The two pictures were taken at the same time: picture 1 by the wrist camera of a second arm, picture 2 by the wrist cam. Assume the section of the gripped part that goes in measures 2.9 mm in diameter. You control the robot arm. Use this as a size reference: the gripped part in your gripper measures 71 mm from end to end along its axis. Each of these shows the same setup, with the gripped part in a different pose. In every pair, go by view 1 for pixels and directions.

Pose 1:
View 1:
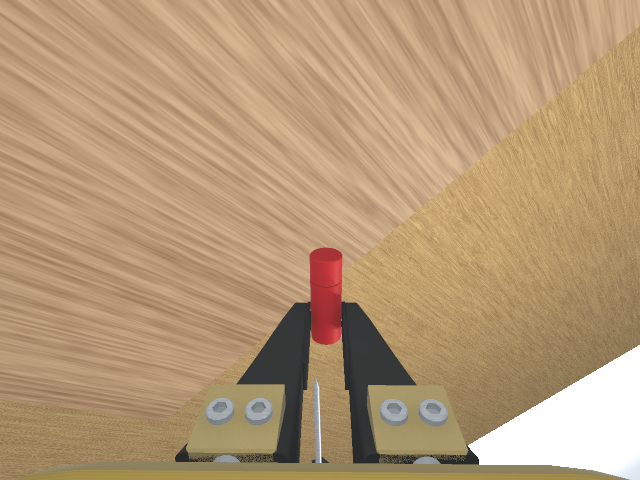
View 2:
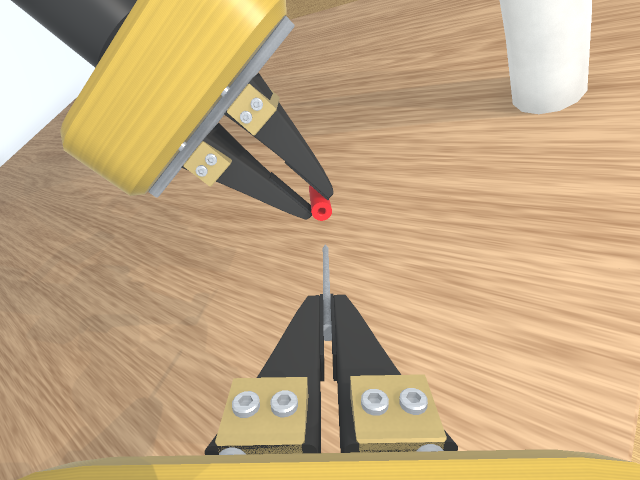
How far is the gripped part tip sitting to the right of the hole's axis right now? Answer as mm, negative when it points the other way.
-4.4
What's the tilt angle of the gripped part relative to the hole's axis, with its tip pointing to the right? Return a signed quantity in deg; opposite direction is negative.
-1

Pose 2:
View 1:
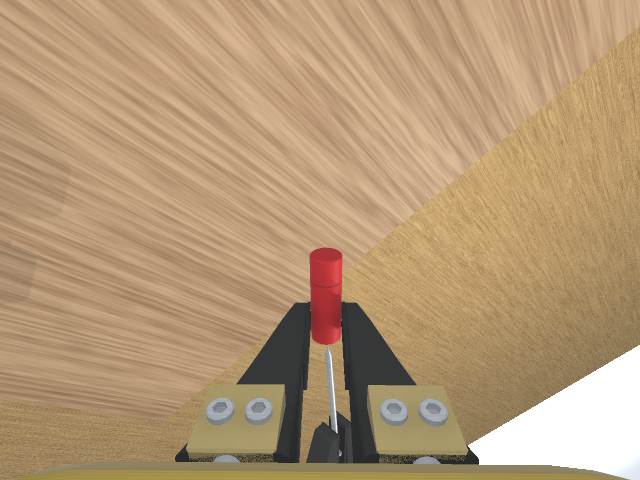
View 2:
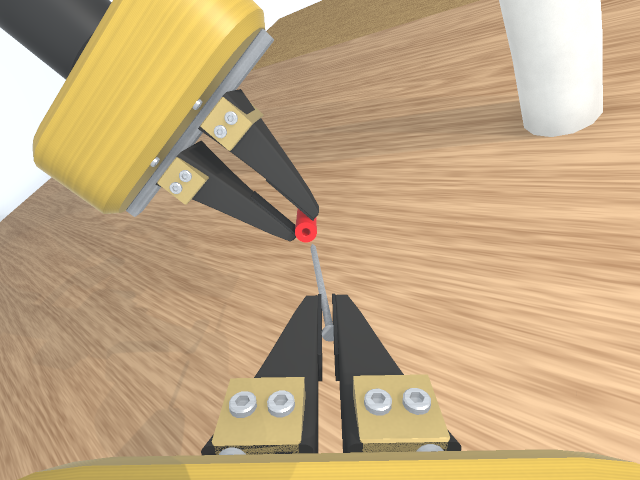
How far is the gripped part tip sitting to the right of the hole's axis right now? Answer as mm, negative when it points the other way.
0.7
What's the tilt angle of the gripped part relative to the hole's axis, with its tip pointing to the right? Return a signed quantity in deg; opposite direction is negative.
-4

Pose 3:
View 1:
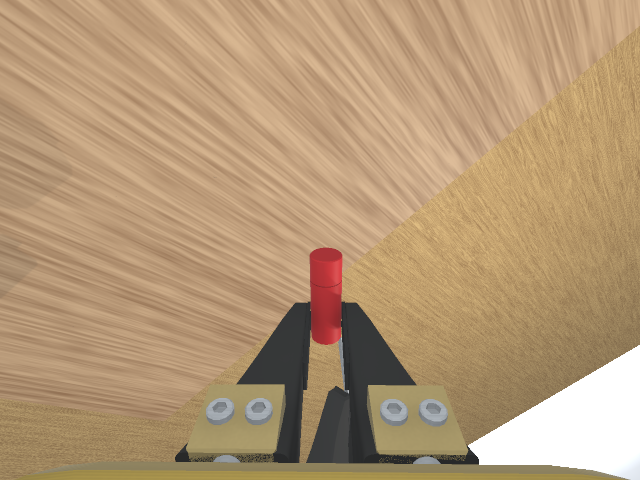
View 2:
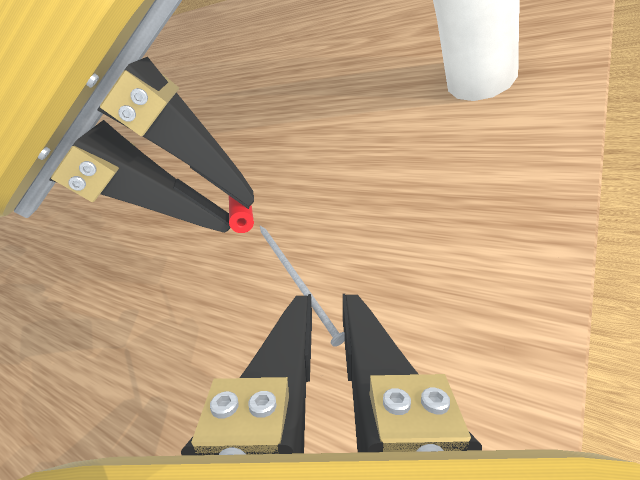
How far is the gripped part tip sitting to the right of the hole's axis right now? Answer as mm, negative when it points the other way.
6.1
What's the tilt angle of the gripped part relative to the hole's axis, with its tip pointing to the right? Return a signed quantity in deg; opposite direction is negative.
-4

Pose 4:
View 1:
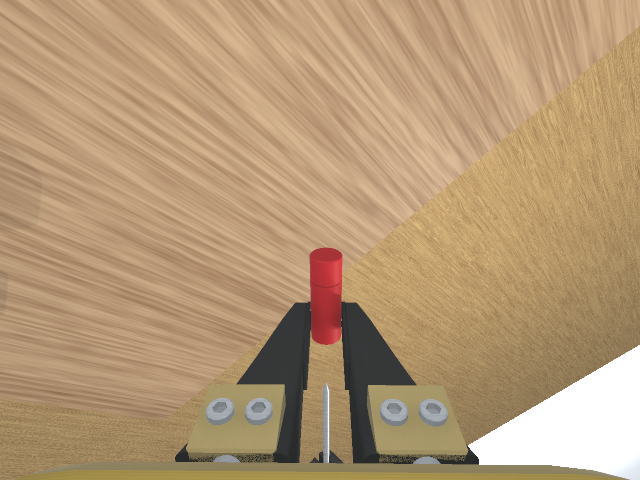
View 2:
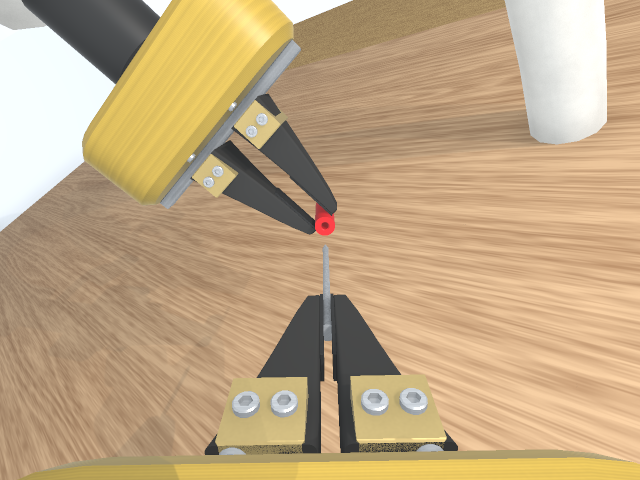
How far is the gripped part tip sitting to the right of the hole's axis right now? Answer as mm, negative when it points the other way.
0.0
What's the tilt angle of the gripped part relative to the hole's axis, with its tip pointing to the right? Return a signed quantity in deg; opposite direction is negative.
0

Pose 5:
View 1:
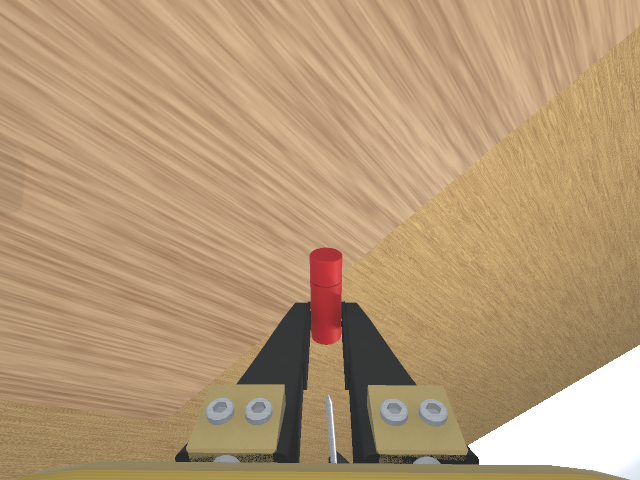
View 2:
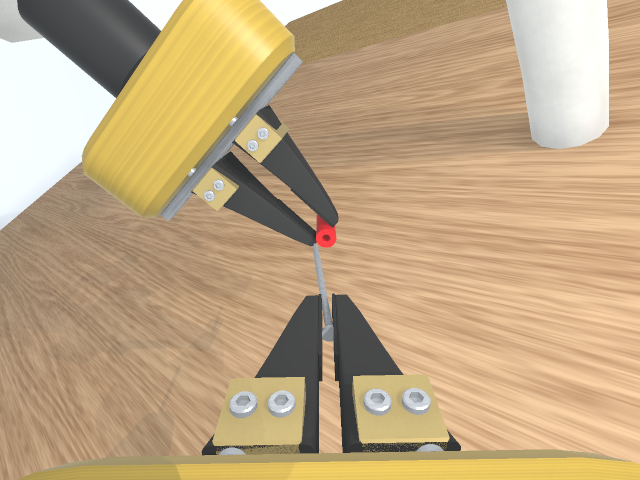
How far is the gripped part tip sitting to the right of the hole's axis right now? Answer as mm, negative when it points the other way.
0.8
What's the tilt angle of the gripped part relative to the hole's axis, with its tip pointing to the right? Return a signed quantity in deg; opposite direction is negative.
-3
